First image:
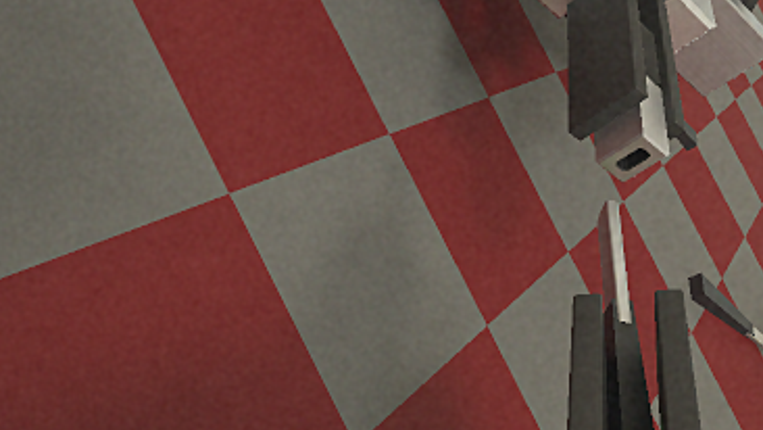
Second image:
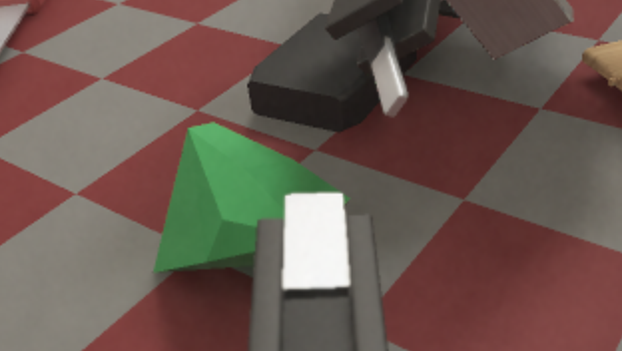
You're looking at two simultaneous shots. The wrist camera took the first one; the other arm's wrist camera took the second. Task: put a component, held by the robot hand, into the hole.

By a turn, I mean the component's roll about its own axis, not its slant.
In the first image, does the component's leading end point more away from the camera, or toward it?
away
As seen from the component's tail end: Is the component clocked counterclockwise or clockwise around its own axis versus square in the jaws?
clockwise
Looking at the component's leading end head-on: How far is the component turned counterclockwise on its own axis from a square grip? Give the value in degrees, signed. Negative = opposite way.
20
